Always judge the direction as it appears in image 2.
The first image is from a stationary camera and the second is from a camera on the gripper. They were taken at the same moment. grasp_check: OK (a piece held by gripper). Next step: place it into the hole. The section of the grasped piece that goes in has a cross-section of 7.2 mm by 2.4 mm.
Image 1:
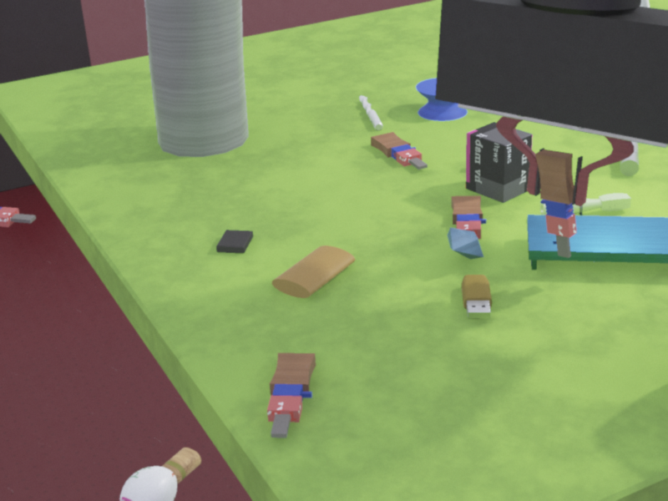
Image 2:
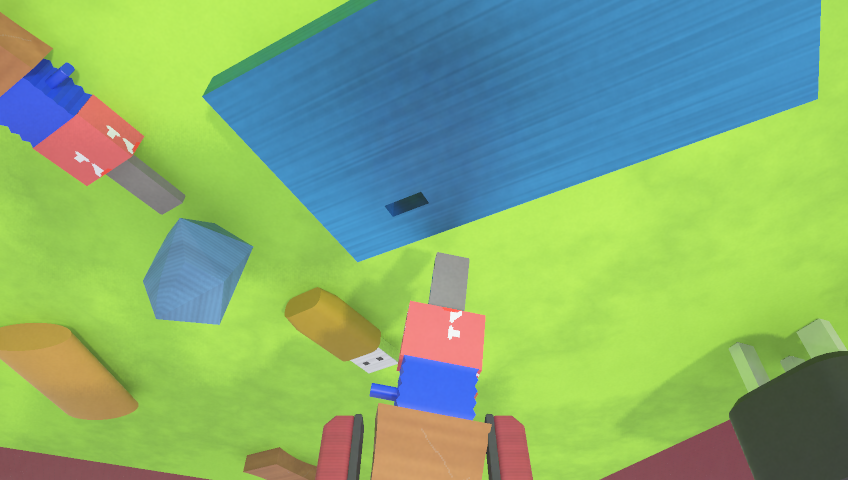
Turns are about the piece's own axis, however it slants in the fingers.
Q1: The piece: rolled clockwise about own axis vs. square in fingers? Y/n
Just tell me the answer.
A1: yes
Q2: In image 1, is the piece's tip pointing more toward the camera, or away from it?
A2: away
